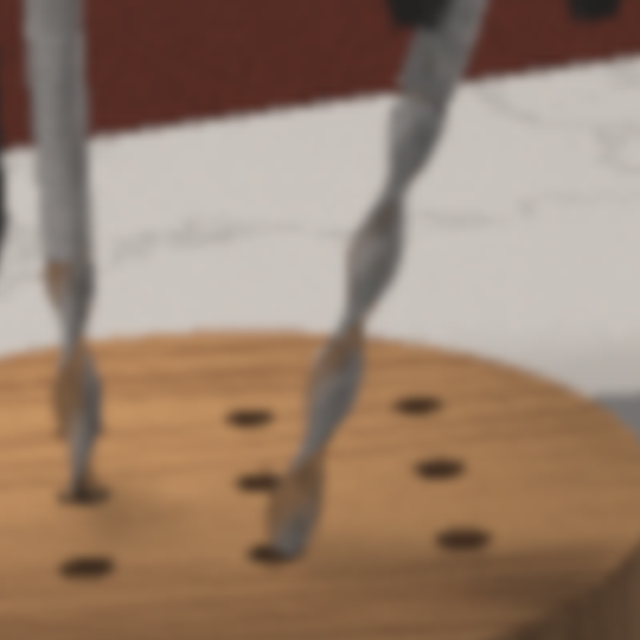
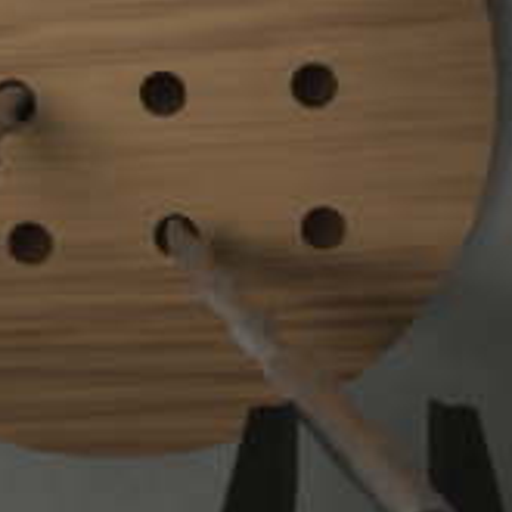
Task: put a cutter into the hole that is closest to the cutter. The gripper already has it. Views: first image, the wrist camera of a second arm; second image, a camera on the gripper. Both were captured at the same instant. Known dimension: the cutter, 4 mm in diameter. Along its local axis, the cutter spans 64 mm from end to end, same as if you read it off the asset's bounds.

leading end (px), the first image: x=282, y=545
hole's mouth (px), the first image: x=275, y=553
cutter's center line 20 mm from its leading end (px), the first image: x=362, y=294
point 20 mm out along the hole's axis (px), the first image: x=264, y=295
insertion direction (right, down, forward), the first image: [0.03, 0.97, 0.26]
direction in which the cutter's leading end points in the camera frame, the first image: [-0.30, 0.93, 0.20]
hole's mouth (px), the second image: x=176, y=236
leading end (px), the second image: x=181, y=235
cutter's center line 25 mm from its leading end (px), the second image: x=254, y=323
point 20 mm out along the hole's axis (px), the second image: x=153, y=316
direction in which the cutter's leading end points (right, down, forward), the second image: [-0.33, -0.28, 0.90]
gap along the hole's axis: 0.5 mm
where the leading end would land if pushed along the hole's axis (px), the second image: x=181, y=233
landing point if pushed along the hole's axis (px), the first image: x=282, y=551

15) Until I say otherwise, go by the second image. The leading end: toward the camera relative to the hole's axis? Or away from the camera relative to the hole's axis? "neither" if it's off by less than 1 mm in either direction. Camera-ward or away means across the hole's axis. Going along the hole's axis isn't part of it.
neither

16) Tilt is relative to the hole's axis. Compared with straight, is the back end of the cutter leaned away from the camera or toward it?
Toward the camera

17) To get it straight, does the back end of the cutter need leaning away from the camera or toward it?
Away from the camera

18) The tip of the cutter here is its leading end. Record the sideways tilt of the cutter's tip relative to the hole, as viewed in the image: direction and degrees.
Left, 18°

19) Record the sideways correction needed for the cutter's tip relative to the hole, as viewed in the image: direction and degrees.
Right, 18°

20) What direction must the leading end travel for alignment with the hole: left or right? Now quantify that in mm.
0.4 mm left
